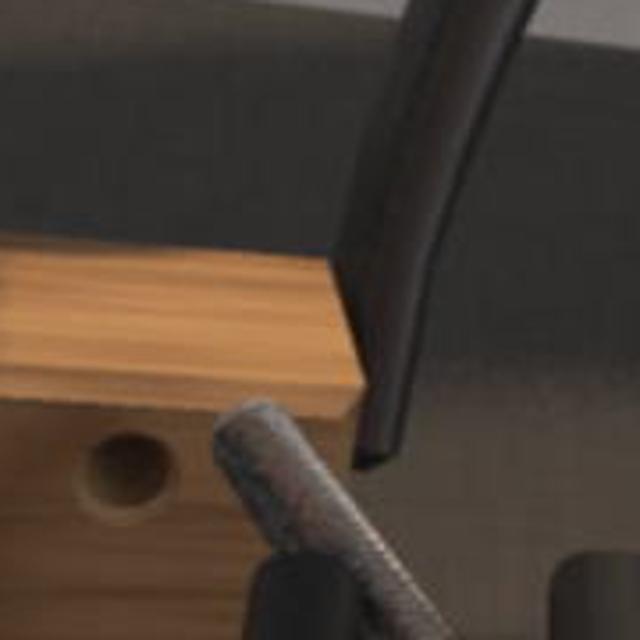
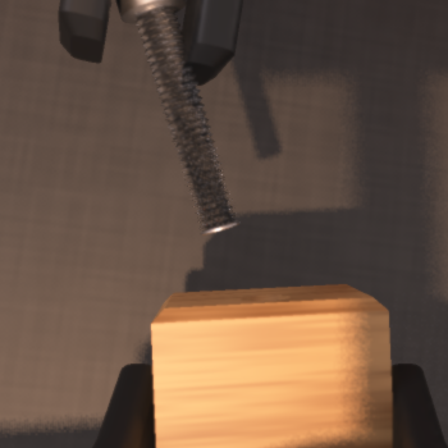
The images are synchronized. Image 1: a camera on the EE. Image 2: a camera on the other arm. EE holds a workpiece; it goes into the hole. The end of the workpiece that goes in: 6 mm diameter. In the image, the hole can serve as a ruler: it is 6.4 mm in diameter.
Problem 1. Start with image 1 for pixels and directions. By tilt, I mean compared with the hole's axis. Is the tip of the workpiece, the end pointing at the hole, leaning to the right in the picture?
No
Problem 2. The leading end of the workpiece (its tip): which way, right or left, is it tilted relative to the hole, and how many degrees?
Left, 14°
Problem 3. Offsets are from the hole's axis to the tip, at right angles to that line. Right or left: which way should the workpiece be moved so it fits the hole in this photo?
left
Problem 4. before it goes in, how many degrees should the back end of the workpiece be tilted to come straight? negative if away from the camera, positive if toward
+2°
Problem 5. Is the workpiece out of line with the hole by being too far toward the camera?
Yes
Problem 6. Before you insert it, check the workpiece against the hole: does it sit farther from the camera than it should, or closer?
Closer
